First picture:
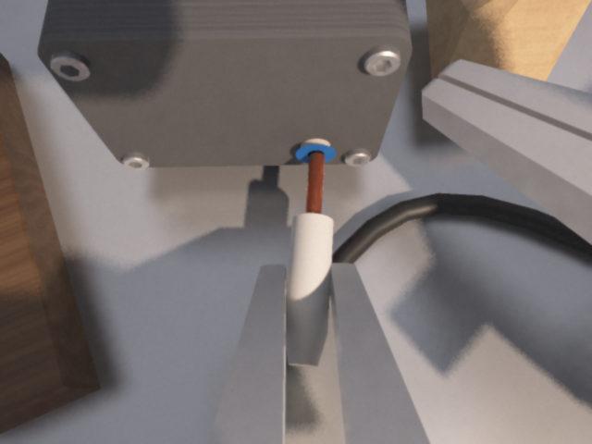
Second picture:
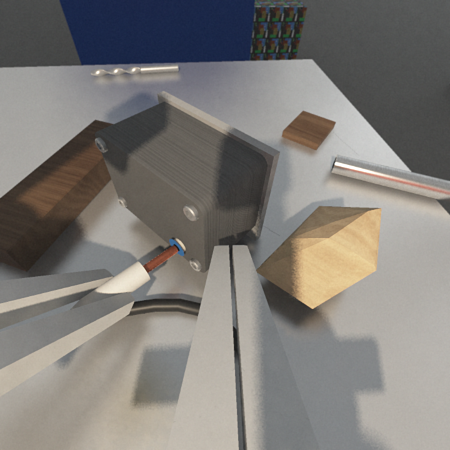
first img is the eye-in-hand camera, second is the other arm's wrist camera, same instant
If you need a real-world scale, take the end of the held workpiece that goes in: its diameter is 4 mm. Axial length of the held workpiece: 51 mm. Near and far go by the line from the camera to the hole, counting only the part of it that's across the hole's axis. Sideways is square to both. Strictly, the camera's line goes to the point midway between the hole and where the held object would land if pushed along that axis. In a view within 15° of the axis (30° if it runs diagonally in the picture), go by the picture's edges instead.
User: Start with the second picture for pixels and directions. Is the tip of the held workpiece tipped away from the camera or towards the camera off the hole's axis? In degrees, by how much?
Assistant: towards, 3 degrees

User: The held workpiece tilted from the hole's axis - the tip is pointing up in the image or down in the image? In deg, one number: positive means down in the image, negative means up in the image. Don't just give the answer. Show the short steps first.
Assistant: Tip at [176, 247]
30 mm back along its center line: [119, 287]
If it were straight, that would be at [123, 291]
The difference has a component of 5.6 px up in the image
At about 2.37 px/mm, that's 5.6 / 2.37 = 2.4 mm
Its tail end leans asin(2.4 / 30) = 5° that way, so its tip points down in the image
So: 5
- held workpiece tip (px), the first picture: [317, 154]
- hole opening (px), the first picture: [315, 154]
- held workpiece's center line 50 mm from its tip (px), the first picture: [303, 358]
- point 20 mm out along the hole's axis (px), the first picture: [318, 228]
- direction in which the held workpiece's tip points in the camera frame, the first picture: [0.07, -0.94, 0.35]
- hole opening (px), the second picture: [176, 247]
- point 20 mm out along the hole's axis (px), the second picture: [142, 275]
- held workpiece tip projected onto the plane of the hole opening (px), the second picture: [177, 247]
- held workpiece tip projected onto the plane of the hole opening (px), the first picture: [317, 153]

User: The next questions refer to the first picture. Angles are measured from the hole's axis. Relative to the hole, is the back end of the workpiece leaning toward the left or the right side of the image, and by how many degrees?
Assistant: Toward the left side, 5 degrees

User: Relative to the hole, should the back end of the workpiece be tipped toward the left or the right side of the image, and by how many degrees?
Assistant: Toward the right side, 5 degrees
